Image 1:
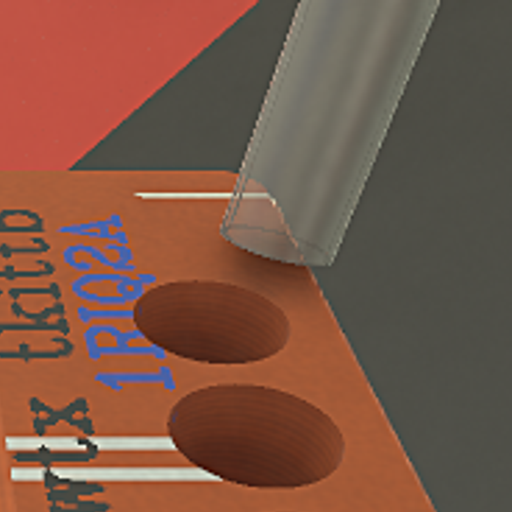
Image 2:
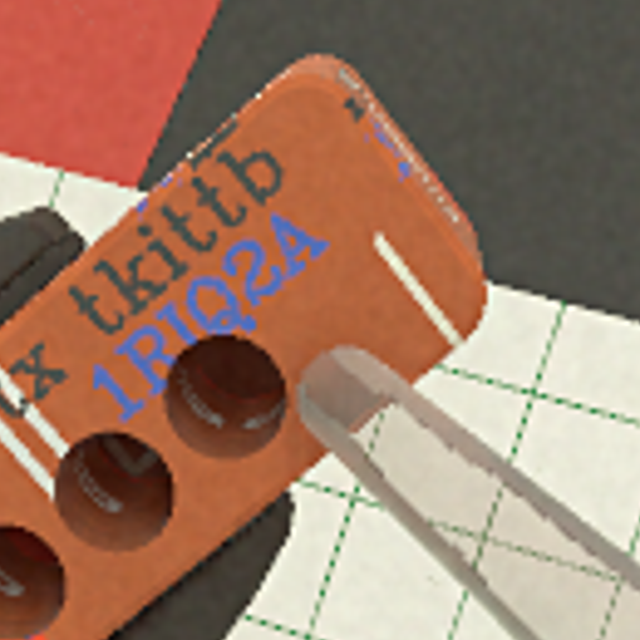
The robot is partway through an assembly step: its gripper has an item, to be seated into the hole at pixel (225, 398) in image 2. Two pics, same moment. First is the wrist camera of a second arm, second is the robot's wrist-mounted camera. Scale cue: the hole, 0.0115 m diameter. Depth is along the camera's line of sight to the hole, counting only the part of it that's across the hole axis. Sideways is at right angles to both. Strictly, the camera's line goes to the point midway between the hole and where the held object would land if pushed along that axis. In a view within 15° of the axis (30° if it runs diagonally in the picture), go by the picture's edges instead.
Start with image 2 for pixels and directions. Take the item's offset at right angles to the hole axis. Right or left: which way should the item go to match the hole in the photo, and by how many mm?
Left, 11.0 mm
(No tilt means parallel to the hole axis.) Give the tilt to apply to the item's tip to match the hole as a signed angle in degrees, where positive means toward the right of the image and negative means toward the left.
+15°
